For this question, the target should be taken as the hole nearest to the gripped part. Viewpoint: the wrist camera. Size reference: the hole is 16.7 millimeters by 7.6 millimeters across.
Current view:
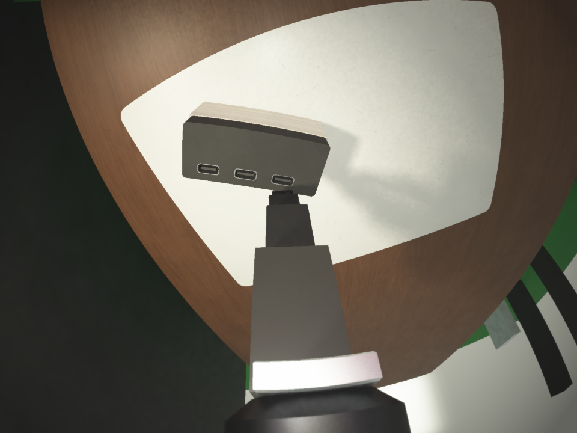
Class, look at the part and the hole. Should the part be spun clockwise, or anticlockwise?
clockwise
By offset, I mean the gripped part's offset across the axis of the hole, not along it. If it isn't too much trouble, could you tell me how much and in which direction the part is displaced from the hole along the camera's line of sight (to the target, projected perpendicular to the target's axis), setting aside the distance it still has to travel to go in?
3.3 mm away from the camera
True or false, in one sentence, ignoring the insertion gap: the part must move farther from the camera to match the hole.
False, it must not move farther from the camera.
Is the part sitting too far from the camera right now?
Yes
